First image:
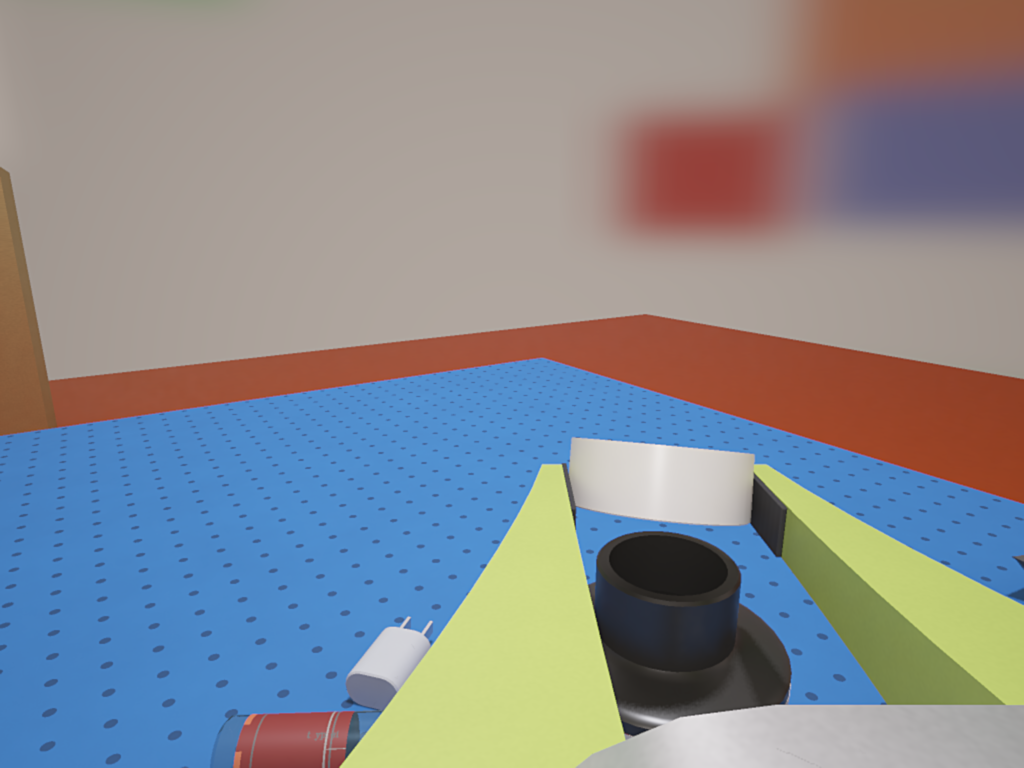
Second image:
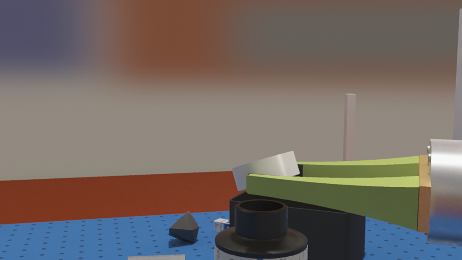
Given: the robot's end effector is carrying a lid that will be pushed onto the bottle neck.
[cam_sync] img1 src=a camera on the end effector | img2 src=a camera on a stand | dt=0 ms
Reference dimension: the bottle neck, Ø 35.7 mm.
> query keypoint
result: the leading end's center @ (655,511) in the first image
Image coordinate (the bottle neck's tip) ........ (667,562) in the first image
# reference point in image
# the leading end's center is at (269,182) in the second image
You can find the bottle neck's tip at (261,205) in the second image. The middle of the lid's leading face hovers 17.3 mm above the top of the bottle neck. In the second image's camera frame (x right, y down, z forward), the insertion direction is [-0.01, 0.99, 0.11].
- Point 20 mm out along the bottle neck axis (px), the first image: (672,489)
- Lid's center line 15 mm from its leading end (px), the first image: (660,447)
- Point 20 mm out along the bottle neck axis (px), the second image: (261,176)
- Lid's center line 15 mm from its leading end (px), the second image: (262,160)
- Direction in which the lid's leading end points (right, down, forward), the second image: [0.27, 0.96, -0.09]
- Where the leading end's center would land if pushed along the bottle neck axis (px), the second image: (268,208)
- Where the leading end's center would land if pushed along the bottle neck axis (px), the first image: (651,576)
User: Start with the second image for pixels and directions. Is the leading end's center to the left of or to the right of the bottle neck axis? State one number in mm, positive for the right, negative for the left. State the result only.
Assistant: +4.9
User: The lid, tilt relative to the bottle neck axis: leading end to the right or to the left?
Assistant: Right
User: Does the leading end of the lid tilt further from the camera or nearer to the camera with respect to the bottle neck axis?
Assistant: Nearer
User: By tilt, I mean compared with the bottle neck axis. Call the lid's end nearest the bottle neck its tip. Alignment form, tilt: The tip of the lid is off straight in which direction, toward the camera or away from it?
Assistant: The tip is off straight by 11° toward the camera.
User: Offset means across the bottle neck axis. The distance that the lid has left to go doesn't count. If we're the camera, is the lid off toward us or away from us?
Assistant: toward us
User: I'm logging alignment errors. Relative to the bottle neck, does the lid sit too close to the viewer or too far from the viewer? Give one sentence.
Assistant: It sits too close to the viewer.
